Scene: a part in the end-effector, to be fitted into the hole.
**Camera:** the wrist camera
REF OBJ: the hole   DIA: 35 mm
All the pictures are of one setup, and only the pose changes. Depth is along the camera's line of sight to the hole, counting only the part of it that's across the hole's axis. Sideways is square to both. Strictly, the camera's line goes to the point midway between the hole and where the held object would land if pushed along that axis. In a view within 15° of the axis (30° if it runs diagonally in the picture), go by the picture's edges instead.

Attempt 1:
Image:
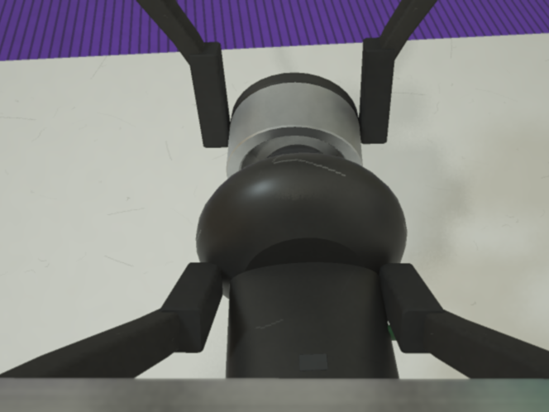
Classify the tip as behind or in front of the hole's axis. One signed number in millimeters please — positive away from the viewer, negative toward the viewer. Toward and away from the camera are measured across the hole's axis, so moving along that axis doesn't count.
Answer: -4
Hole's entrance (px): x=294, y=176
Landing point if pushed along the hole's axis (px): x=296, y=168

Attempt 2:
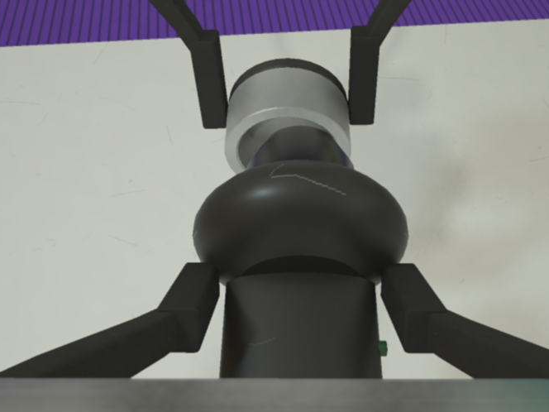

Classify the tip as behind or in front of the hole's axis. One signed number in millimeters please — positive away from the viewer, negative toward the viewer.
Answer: -21
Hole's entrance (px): x=287, y=154
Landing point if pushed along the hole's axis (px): x=300, y=110

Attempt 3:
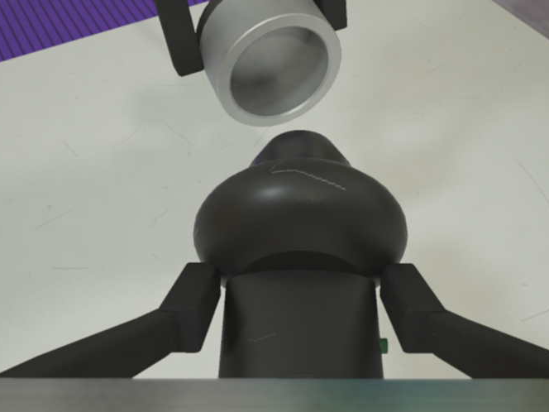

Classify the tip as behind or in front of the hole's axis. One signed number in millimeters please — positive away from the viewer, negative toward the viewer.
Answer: 1
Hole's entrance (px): x=281, y=76
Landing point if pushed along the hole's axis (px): x=262, y=89

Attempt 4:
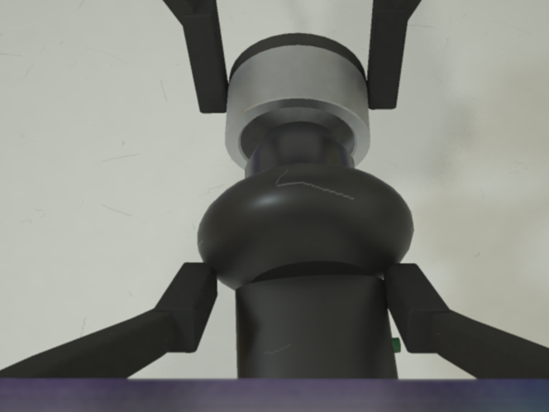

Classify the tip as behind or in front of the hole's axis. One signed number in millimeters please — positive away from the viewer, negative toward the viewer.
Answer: -5
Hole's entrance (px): x=297, y=146
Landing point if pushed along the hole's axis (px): x=297, y=137

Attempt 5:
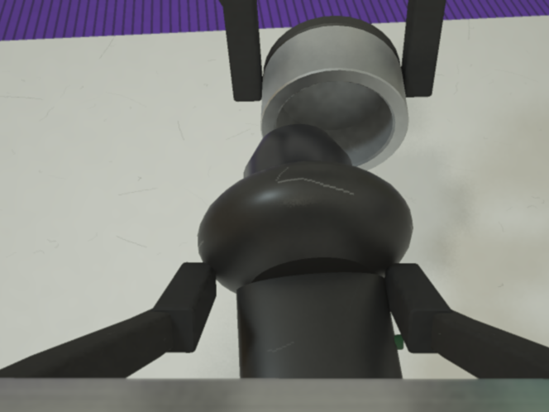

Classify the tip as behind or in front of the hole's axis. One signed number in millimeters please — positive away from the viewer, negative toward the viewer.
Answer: 2
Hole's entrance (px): x=334, y=129
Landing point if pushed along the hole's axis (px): x=295, y=136

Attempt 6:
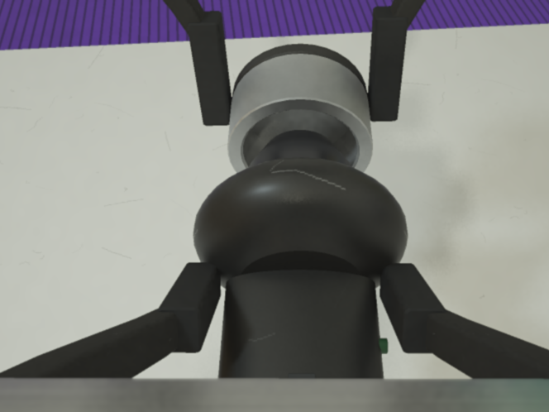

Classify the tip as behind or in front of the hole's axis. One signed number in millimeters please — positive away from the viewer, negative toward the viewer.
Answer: 0
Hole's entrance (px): x=300, y=154
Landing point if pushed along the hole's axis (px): x=300, y=154

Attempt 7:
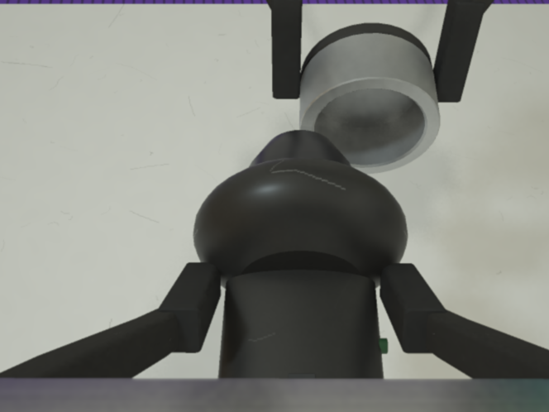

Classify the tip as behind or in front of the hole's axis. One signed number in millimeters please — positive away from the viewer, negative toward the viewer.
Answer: -3
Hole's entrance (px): x=368, y=131
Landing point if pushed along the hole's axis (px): x=300, y=128

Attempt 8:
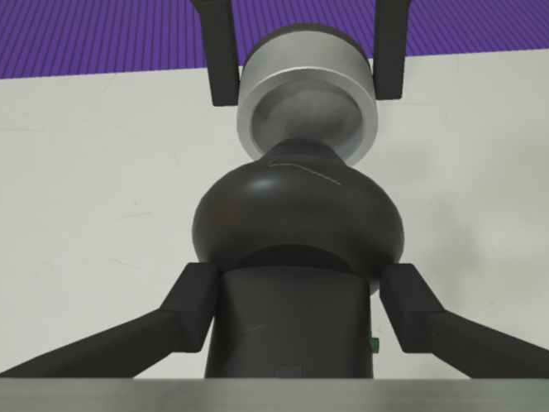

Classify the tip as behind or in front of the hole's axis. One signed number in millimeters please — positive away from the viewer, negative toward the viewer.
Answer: 6
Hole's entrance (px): x=307, y=129
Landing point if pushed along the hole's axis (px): x=302, y=144
